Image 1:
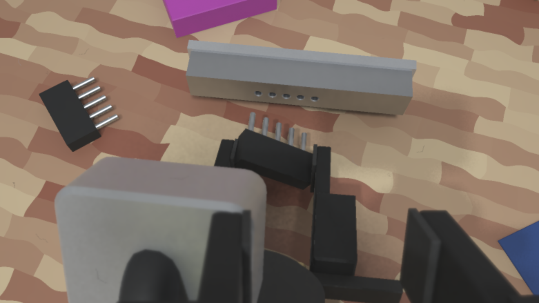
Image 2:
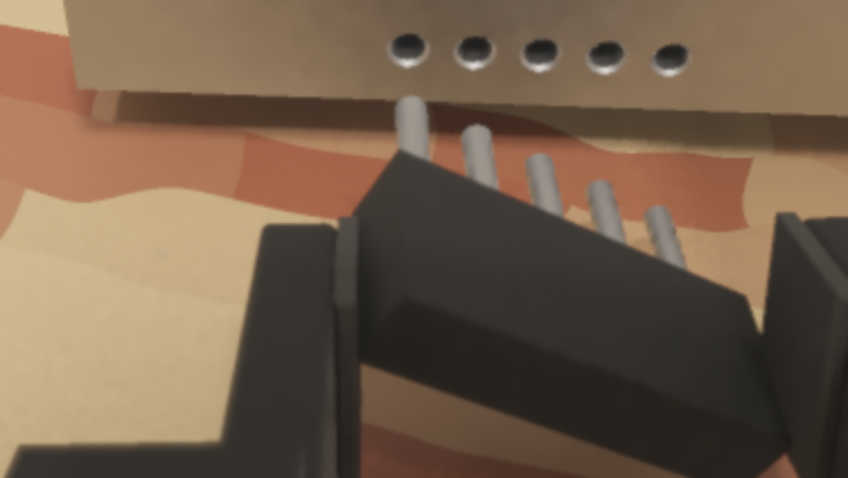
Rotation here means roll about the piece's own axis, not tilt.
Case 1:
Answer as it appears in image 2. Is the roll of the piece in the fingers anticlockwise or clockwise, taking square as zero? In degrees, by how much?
29° clockwise
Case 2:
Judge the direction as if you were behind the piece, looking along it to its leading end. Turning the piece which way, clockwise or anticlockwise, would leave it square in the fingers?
Anticlockwise
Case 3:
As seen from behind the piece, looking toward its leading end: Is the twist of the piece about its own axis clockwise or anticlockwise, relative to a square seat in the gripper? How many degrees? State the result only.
29° clockwise
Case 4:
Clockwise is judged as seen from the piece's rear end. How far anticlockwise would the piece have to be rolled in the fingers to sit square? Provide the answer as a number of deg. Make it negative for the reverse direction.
29
